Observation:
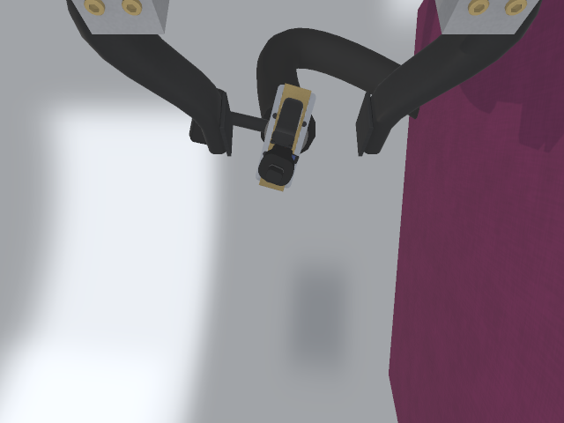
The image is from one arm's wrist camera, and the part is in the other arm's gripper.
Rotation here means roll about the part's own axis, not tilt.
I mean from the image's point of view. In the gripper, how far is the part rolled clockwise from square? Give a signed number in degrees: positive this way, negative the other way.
8
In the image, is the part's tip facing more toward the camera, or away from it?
Toward
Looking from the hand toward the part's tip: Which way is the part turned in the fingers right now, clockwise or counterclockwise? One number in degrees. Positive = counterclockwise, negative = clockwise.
8
